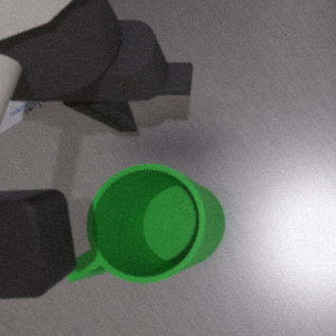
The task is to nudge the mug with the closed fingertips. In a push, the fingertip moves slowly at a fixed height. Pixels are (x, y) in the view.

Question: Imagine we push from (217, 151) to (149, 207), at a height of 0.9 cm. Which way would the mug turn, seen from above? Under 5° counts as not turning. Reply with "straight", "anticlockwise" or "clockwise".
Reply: anticlockwise

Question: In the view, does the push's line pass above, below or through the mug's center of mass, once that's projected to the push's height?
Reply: Above it

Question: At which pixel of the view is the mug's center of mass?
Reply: (162, 227)

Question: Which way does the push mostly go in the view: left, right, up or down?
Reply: left
